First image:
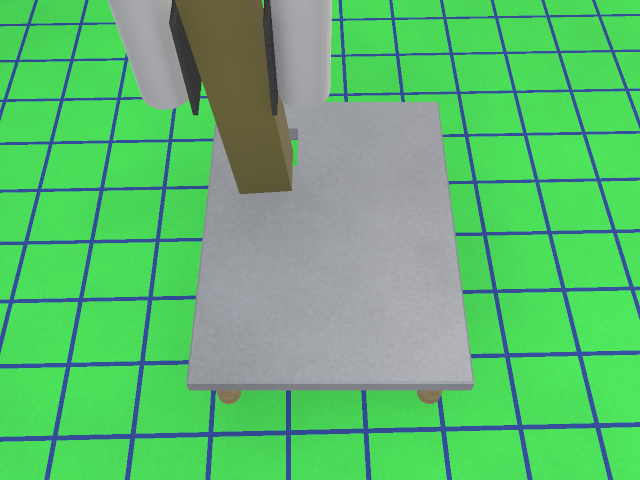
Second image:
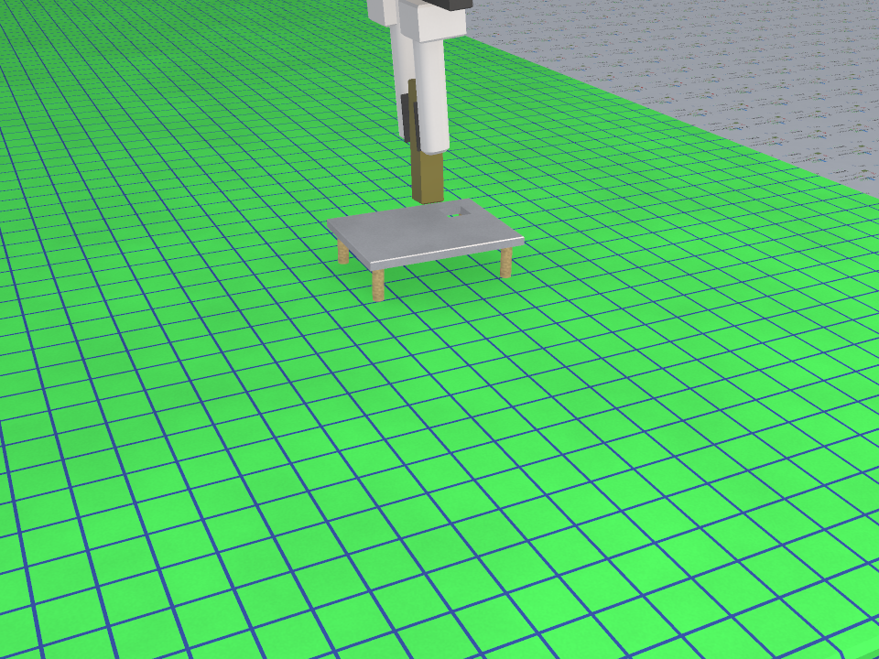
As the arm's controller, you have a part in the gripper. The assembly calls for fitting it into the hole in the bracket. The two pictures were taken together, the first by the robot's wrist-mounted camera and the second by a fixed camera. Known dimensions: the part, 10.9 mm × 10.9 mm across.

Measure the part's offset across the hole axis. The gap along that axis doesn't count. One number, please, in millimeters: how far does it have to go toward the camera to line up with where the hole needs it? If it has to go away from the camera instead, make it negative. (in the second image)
-5.5 mm
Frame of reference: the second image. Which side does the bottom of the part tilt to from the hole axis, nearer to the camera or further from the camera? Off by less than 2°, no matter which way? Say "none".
nearer
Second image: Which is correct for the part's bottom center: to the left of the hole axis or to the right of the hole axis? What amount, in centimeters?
1.24 cm left
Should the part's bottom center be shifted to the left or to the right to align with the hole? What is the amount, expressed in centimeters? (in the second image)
1.24 cm right
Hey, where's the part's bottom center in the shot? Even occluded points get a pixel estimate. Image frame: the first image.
(267, 173)
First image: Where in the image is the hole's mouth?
(273, 146)
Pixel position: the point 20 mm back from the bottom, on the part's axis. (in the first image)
(249, 107)
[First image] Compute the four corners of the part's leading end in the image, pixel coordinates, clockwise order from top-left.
(246, 158), (290, 155), (289, 190), (243, 193)
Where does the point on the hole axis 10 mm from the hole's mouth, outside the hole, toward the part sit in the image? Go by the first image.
(270, 116)
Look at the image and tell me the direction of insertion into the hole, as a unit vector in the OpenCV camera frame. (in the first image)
[0.00, 0.54, 0.84]
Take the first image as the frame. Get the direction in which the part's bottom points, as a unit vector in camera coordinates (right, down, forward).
[0.10, 0.55, 0.83]
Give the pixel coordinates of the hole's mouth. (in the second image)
(454, 211)
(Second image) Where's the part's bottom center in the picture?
(427, 200)
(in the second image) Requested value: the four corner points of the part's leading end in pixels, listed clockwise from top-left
(414, 199), (433, 197), (442, 201), (422, 204)
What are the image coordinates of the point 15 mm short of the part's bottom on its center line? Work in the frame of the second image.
(427, 168)
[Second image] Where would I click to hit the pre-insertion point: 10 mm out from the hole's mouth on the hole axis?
(455, 190)
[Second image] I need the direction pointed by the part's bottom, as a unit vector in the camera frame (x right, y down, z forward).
[0.03, 0.93, 0.37]
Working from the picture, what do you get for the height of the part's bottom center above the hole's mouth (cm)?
0.70
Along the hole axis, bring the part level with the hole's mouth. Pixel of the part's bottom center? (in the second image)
(427, 215)
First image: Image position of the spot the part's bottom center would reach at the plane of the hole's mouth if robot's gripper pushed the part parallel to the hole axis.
(269, 193)
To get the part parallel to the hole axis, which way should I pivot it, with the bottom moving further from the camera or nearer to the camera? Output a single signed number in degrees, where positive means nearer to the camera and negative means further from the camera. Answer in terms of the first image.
-1.0
